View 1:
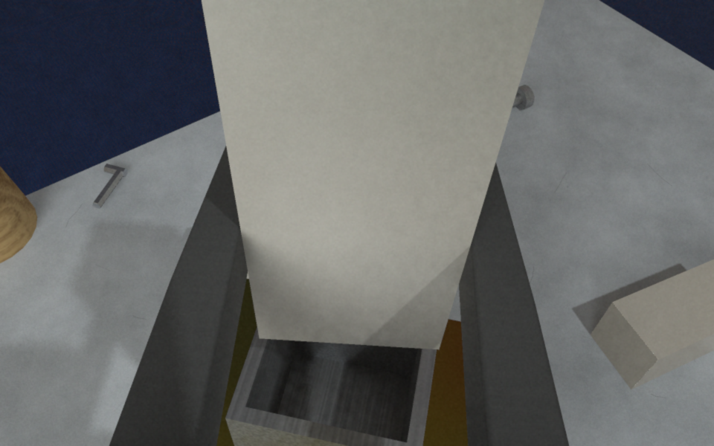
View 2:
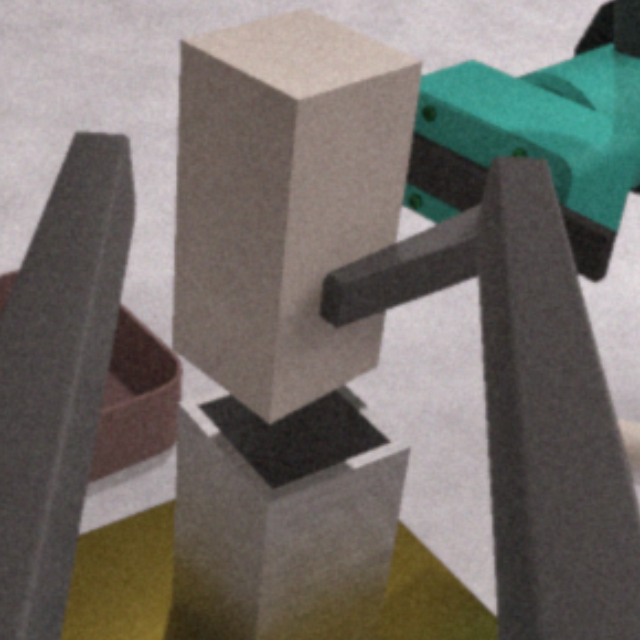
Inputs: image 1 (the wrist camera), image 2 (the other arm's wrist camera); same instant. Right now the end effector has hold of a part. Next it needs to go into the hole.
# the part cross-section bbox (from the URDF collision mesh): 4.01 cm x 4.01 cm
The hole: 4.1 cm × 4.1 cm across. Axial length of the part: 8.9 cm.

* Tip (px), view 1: (353, 269)
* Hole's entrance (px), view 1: (343, 350)
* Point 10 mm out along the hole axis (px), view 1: (343, 332)
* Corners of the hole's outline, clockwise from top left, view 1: (289, 273), (429, 301), (406, 442), (245, 406)
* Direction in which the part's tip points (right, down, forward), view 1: [-0.03, 0.62, 0.79]
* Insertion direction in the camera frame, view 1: [-0.03, 0.62, 0.79]
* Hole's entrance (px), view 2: (293, 423)
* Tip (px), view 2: (275, 358)
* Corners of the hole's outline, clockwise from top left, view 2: (196, 405), (311, 366), (392, 442), (272, 489)
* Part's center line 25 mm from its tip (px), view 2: (281, 281)
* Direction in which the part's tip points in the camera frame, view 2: [-0.08, 0.83, 0.55]
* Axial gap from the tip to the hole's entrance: 26 mm
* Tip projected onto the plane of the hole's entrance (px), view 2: (268, 432)
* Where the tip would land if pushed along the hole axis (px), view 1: (350, 323)

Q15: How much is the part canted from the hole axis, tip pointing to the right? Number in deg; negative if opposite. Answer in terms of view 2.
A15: 0

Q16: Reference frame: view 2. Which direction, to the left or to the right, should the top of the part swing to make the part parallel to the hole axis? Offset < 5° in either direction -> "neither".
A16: neither

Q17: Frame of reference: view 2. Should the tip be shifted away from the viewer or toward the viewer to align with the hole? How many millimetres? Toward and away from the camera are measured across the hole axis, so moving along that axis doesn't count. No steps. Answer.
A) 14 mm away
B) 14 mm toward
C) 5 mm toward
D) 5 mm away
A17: D

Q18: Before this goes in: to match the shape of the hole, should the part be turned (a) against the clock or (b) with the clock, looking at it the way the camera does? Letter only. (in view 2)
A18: b

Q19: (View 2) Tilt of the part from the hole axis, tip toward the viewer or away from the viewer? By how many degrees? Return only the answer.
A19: 0°

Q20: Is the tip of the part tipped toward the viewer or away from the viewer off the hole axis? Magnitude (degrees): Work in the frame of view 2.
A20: 0°
